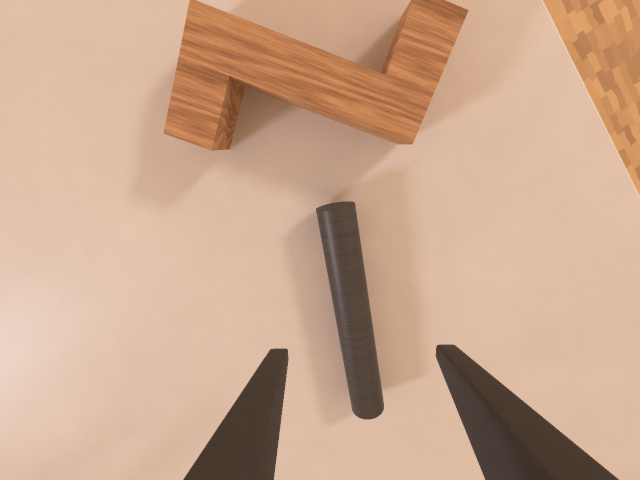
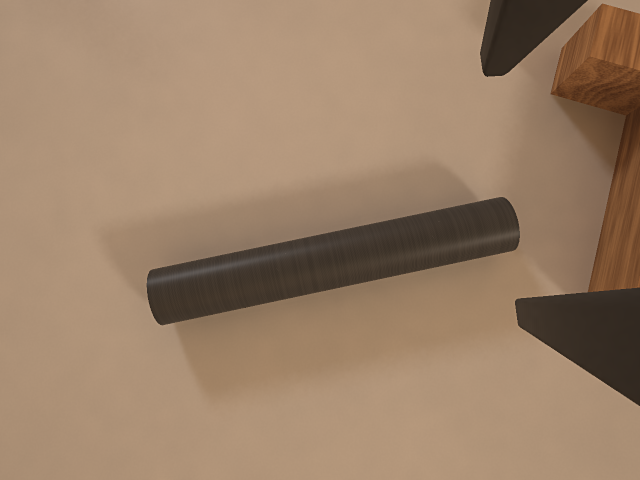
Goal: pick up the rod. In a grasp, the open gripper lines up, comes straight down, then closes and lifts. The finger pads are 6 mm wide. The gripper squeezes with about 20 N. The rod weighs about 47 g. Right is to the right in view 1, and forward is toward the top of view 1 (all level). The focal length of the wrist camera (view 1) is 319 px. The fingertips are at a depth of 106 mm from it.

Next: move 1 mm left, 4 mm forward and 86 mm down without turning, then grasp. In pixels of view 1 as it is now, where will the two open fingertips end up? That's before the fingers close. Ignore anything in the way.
[301, 256] and [385, 254]

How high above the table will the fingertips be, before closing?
10 mm

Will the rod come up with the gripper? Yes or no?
Yes
